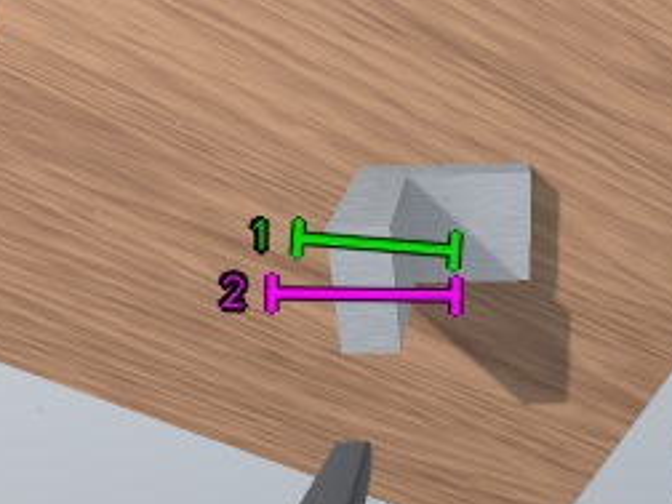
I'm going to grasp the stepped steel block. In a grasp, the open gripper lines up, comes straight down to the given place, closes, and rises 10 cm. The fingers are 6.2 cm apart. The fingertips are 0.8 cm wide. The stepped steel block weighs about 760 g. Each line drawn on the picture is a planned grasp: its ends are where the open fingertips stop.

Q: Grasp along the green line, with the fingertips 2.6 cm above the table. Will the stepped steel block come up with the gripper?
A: Yes
